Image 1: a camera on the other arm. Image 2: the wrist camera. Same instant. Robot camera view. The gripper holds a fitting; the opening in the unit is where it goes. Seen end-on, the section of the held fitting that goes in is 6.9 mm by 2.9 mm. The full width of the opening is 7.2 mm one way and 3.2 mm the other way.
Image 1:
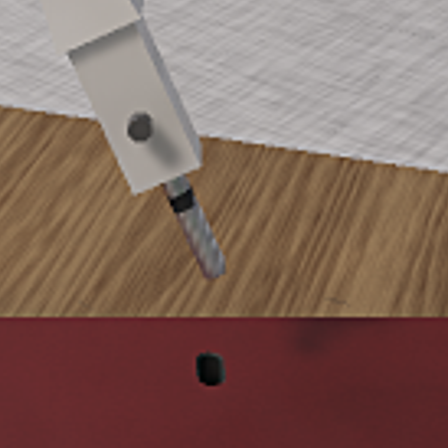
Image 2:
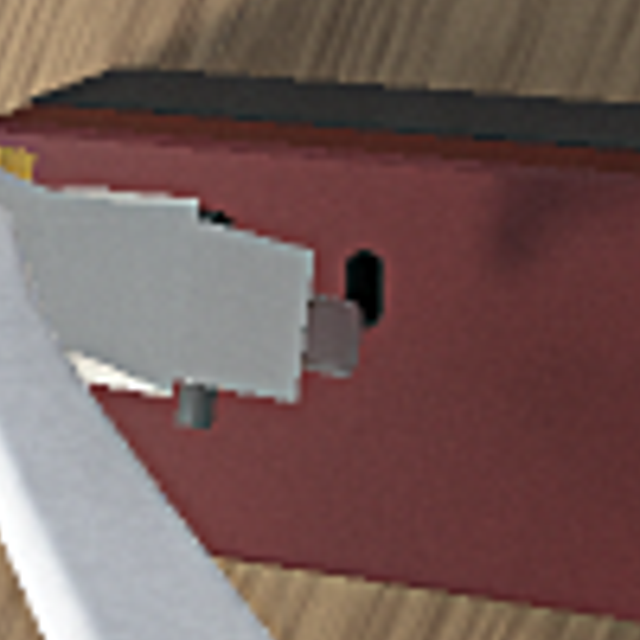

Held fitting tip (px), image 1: (215, 270)
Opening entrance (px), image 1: (210, 368)
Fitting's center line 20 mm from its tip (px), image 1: (151, 131)
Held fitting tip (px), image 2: (346, 339)
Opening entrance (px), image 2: (364, 289)
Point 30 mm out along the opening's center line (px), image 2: (330, 348)
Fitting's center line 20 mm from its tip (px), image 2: (227, 312)
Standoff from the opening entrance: 16.5 mm
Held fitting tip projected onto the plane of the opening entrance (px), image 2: (363, 307)
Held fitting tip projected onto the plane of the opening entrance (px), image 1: (211, 376)
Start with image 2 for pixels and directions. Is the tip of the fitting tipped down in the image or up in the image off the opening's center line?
Down
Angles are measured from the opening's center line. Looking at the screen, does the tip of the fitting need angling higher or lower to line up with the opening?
Higher
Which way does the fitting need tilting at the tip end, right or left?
Left
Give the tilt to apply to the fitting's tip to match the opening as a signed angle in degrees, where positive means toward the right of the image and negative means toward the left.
-24°
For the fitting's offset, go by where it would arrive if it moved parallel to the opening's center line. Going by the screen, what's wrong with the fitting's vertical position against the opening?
It's low
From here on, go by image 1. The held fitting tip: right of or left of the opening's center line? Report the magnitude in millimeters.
0.2 mm right
